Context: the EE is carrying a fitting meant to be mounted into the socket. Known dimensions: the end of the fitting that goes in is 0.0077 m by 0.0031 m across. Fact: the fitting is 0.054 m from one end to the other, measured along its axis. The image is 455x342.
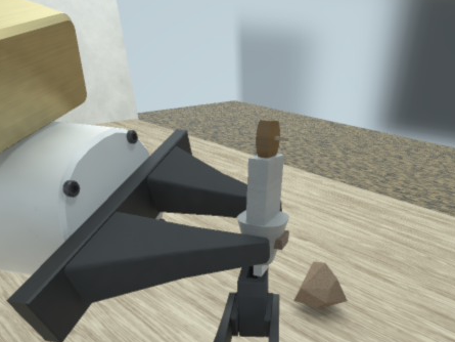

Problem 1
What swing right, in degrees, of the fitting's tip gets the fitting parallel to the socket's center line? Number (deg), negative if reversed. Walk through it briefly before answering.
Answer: Tip at (260, 271)
50 mm back along its center line: (268, 134)
If it were straight, that would be at (260, 134)
The difference has a component of 8.5 px right
At about 3.16 px/mm, that's 8.5 / 3.16 = 2.7 mm
Its rear end leans asin(2.7 / 50) = 3° that way, so its tip points left
So: 3
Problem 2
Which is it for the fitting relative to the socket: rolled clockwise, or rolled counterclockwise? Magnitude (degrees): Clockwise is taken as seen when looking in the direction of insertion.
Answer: 14° clockwise
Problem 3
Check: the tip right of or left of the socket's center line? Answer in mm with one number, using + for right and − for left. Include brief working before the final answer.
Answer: Tip at (260, 271), socket at (253, 271)
Gap along the axis ≈ 0.5 mm
Pushed straight in, it lands at (260, 272)
Its miss has a component of 7.2 px right
Scale that way ≈ 2.65 px/mm
Offset = 7.2 / 2.65 = 2.7 mm
So: 2.7
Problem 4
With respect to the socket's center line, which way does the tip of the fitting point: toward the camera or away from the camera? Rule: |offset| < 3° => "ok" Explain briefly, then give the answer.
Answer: If it were straight, the fitting would be seen about 58° from end-on
It's seen about 62° from end-on
Its rear end leans 62 - 58 = 4° away from the camera, so its tip points toward the camera
So: Toward
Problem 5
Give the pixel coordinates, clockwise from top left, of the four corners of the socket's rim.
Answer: (249, 265), (260, 266), (257, 278), (246, 278)
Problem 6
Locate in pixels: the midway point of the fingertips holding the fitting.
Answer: (275, 229)
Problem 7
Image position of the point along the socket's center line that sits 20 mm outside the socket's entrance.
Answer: (252, 223)
